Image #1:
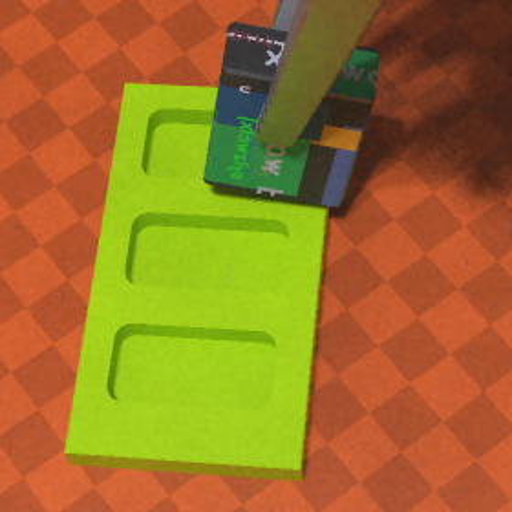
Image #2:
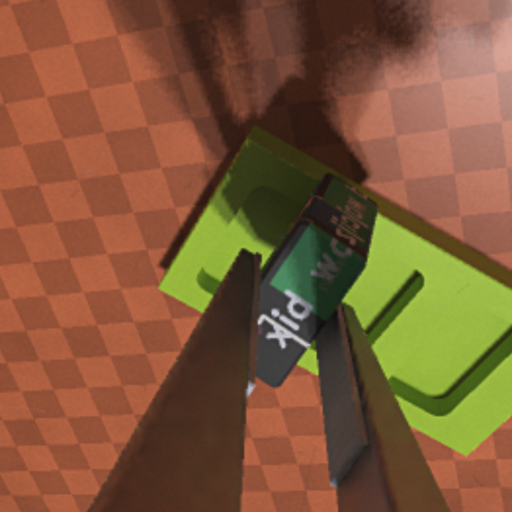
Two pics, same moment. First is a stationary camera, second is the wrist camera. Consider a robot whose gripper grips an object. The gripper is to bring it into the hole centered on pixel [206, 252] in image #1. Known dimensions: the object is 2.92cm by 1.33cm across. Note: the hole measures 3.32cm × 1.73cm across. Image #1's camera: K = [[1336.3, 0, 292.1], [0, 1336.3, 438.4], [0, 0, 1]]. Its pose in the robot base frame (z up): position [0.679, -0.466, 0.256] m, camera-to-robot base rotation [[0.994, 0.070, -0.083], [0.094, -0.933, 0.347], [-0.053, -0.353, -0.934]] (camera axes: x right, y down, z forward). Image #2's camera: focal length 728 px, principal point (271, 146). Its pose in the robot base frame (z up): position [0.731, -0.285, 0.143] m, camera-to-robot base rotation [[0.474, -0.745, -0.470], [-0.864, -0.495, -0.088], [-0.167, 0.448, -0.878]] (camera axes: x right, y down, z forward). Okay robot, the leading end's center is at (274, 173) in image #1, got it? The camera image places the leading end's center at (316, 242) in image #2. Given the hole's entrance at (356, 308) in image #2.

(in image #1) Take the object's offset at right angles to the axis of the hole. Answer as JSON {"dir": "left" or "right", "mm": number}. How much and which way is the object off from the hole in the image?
{"dir": "right", "mm": 16.8}
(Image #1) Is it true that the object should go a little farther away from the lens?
No
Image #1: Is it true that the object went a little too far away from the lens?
Yes
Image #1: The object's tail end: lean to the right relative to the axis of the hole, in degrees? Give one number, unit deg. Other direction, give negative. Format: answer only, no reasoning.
13.7
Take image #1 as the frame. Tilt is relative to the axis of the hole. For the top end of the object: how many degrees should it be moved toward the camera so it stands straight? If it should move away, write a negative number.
+6.0°
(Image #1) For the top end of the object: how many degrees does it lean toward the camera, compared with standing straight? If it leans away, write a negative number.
-6.0°
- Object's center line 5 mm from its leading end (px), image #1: (278, 157)
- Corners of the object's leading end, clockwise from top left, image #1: (212, 139), (342, 163), (338, 207), (205, 183)
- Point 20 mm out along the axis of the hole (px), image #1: (195, 202)
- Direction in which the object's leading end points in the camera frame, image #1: [-0.17, 0.47, 0.86]
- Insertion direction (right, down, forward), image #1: [0.05, 0.35, 0.93]
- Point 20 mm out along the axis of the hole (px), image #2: (349, 372)
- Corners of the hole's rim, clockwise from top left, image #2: (362, 239), (431, 278), (350, 370), (287, 336)
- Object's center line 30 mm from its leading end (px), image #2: (291, 299)
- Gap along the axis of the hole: 3.8 mm
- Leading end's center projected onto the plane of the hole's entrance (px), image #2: (318, 232)
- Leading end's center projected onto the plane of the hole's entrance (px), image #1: (276, 183)
